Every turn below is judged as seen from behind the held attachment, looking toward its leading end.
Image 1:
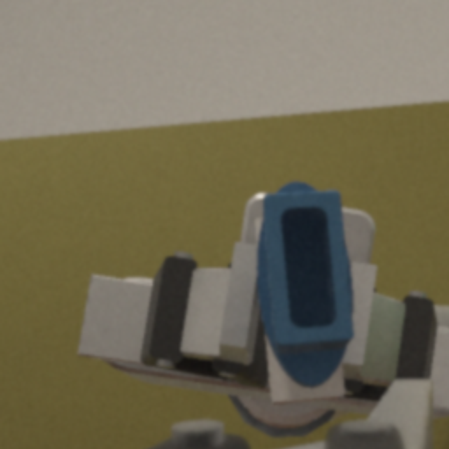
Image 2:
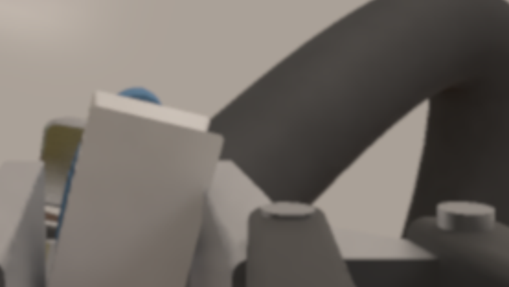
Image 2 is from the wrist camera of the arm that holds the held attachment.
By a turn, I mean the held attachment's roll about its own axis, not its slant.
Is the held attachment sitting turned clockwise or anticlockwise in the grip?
Clockwise
